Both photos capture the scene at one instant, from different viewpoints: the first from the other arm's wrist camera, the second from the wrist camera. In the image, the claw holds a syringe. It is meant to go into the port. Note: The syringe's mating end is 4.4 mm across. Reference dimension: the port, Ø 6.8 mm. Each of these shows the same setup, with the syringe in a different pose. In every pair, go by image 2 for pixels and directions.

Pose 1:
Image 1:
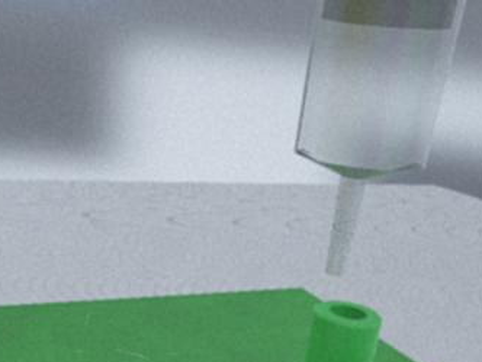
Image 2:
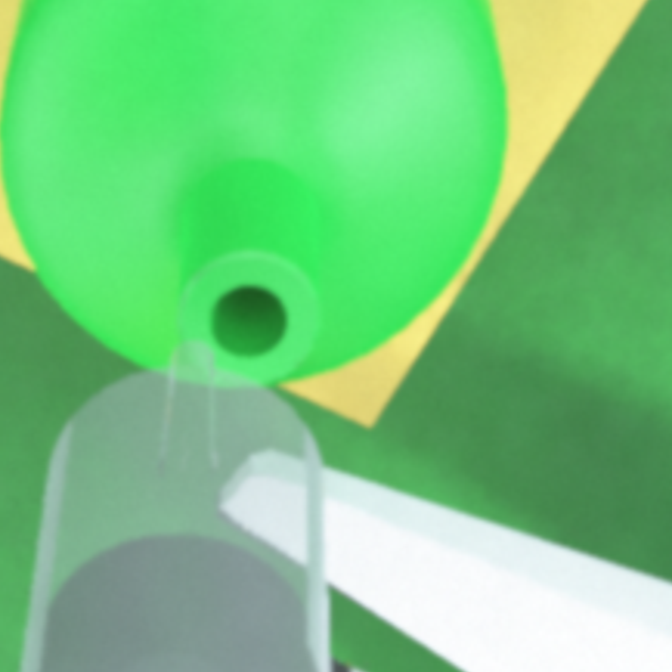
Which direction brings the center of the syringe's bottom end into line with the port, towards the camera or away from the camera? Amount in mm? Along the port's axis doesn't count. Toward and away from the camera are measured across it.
Towards, 0.3 mm

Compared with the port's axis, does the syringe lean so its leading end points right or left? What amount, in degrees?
0°

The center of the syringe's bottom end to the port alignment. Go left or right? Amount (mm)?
Right, 4.6 mm
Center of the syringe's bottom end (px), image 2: [193, 359]

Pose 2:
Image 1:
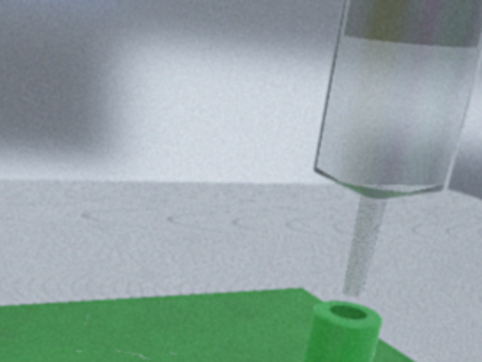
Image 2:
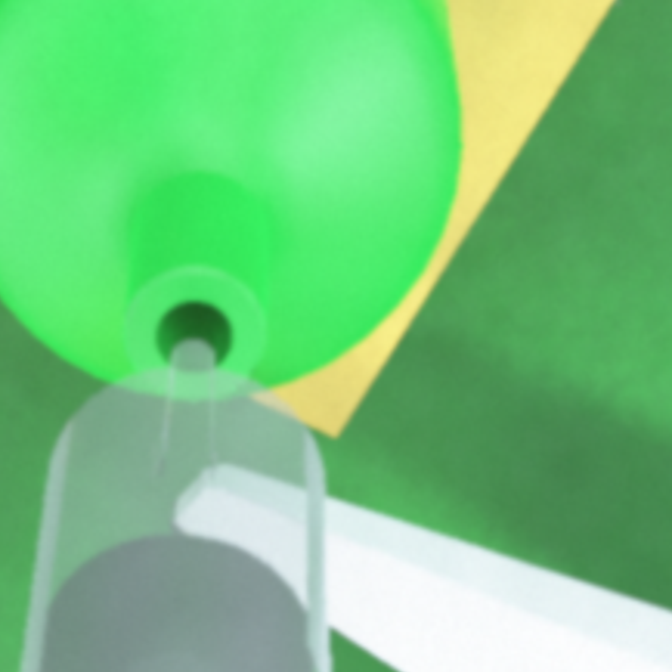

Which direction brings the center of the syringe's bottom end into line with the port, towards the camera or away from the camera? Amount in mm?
0.0 mm

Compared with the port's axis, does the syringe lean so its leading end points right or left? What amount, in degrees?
0°

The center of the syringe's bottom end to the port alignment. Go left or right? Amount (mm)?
0.0 mm
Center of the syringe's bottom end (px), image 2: [193, 359]

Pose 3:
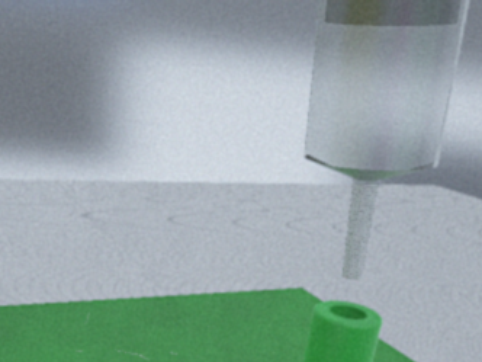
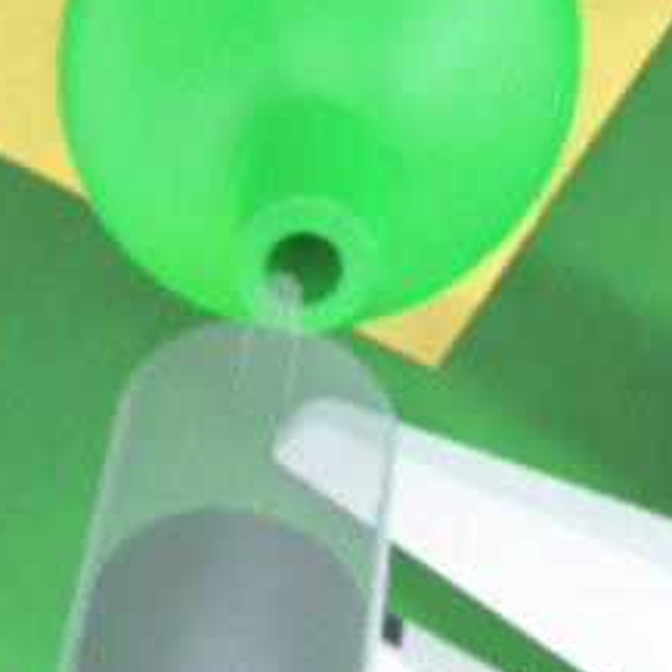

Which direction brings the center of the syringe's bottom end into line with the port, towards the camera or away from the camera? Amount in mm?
Away, 1.2 mm

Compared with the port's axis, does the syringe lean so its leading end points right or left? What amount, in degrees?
Right, 3°

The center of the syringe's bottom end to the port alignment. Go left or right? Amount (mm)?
Right, 1.8 mm
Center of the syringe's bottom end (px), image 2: [279, 293]

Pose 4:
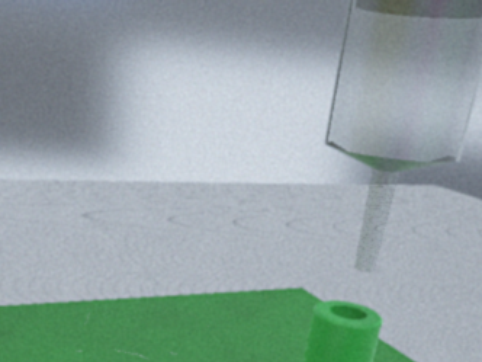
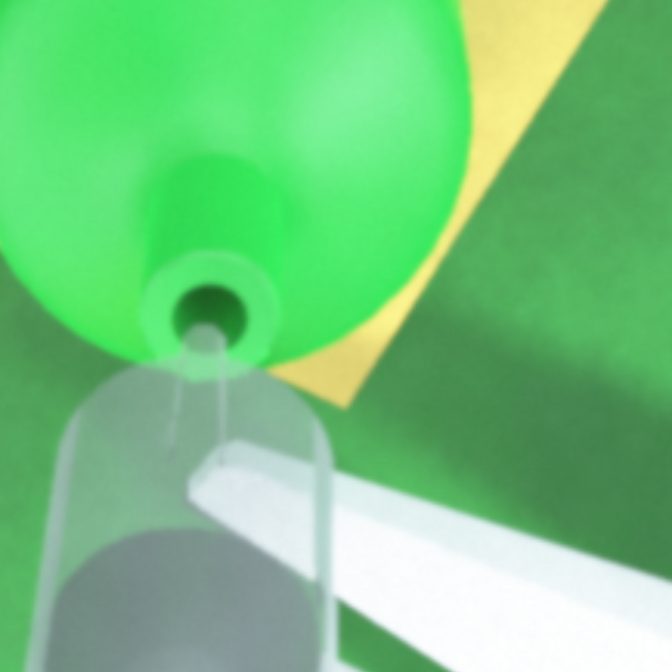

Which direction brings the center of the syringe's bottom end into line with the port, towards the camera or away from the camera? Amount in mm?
Away, 2.2 mm

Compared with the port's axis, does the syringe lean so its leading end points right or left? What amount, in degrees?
Right, 1°

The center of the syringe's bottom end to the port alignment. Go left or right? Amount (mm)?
Right, 0.4 mm
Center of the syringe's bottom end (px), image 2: [203, 343]

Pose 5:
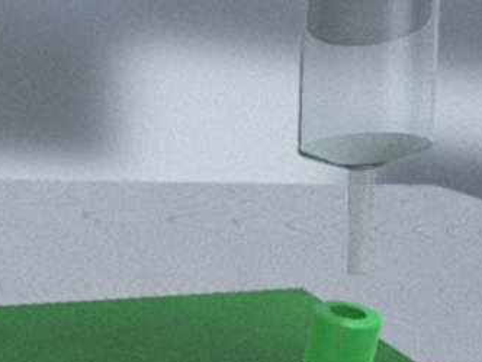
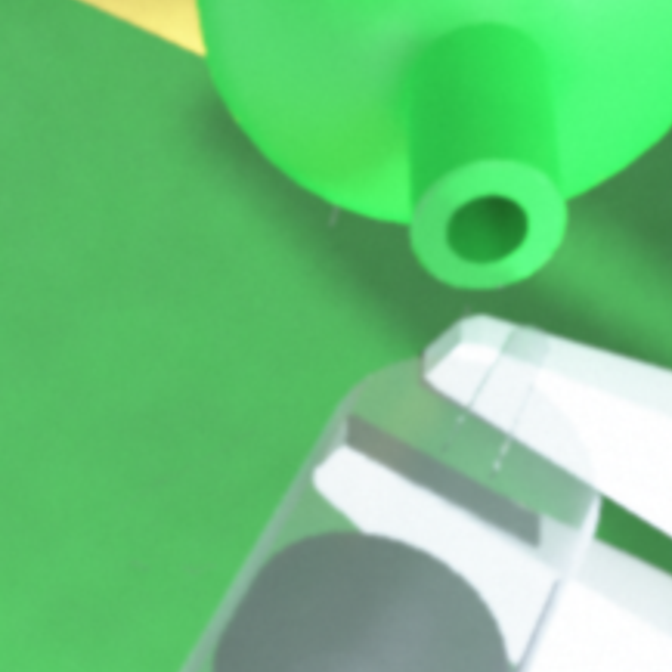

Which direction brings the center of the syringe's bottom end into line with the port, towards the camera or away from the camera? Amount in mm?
Towards, 4.6 mm

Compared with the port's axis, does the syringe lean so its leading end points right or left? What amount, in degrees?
Right, 18°

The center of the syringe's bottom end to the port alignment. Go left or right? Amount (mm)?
Left, 2.5 mm
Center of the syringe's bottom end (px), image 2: [528, 345]
